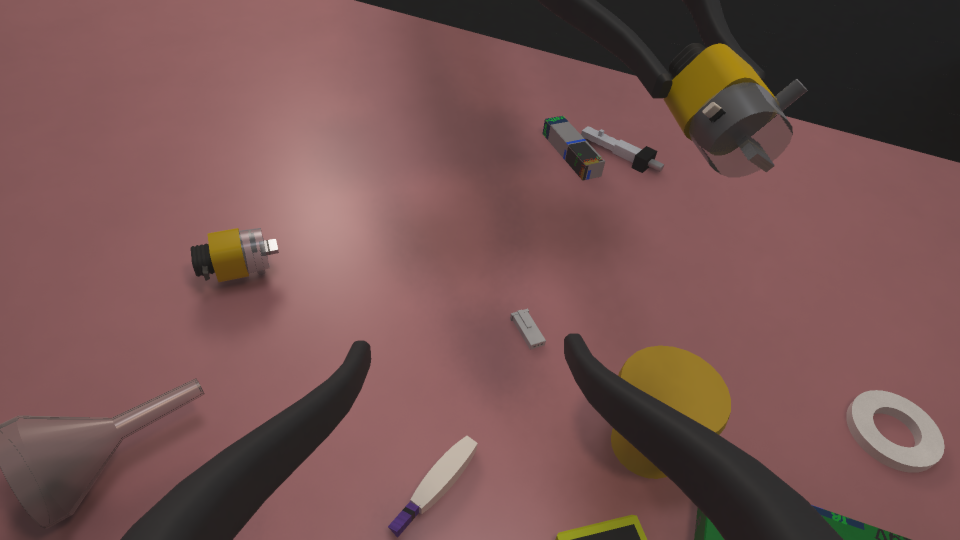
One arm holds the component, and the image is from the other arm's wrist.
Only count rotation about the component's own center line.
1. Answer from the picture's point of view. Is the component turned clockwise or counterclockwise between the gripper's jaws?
clockwise
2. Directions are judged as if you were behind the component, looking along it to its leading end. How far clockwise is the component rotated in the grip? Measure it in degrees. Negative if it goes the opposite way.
-31
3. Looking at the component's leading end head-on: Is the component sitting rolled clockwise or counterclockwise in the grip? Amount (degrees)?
31 deg clockwise
